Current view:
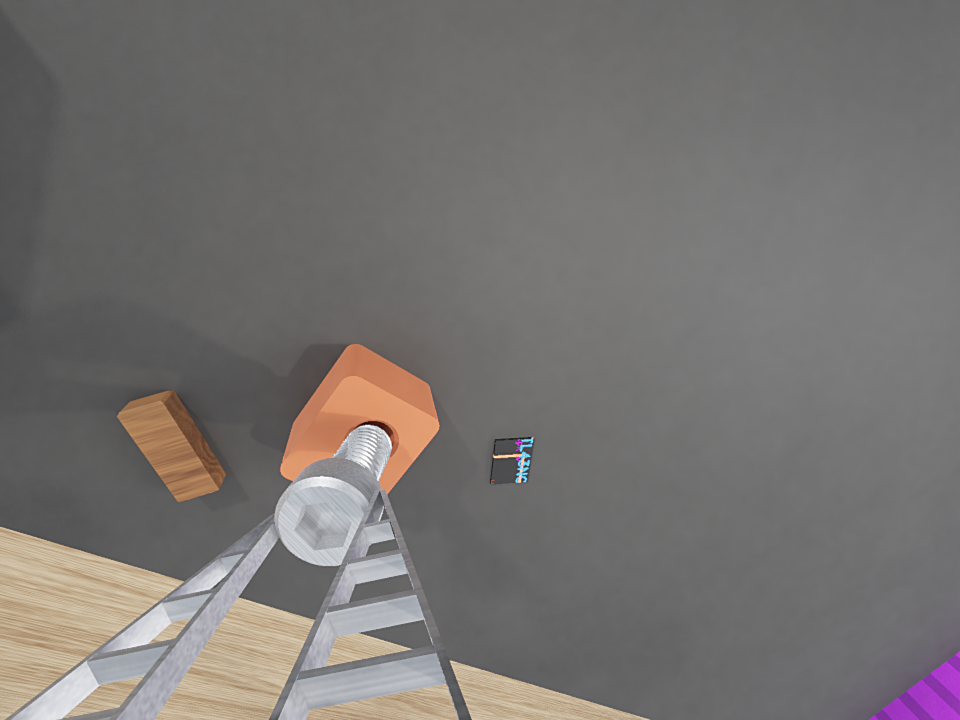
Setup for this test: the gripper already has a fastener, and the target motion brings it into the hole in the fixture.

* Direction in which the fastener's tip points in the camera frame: [0.00, -0.23, 0.97]

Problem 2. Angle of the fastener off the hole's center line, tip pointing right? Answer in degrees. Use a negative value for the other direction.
13

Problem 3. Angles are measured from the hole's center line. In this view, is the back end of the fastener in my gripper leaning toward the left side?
Yes
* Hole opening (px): (371, 442)

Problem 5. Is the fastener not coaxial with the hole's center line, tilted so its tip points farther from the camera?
Yes

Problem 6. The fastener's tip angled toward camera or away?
away
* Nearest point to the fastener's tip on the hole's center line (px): (371, 453)

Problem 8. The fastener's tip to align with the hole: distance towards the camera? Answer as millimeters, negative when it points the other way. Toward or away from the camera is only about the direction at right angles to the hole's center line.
-4.4

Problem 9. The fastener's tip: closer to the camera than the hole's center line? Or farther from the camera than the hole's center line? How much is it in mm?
Closer, 4.4 mm
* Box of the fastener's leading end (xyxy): [348, 425, 390, 464]
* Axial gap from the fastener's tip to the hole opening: 8.5 mm
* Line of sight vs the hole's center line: 34 degrees
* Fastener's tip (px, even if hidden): (369, 445)
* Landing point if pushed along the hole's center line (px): (369, 434)
